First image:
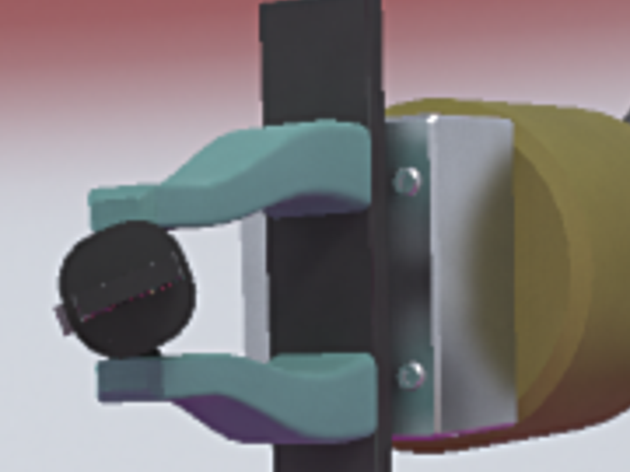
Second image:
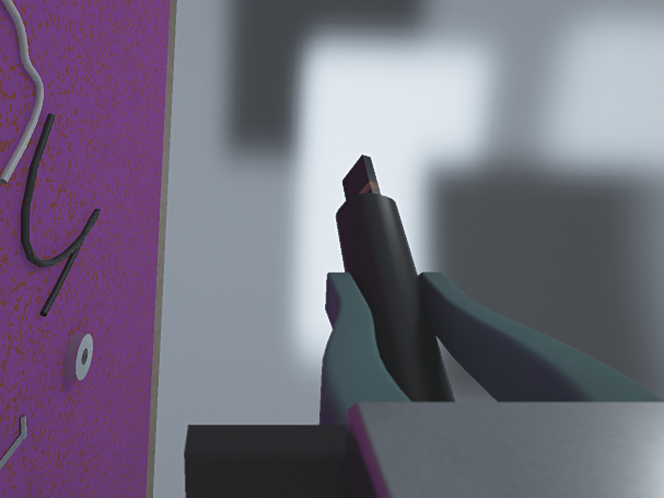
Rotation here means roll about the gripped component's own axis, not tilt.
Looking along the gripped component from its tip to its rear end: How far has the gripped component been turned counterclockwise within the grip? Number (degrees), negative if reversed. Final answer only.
+19
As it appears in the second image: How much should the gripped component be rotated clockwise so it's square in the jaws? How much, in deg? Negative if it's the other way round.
-19
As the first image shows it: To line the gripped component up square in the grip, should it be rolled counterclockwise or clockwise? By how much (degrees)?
19 degrees clockwise
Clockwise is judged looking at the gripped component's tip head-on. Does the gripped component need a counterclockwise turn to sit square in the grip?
no
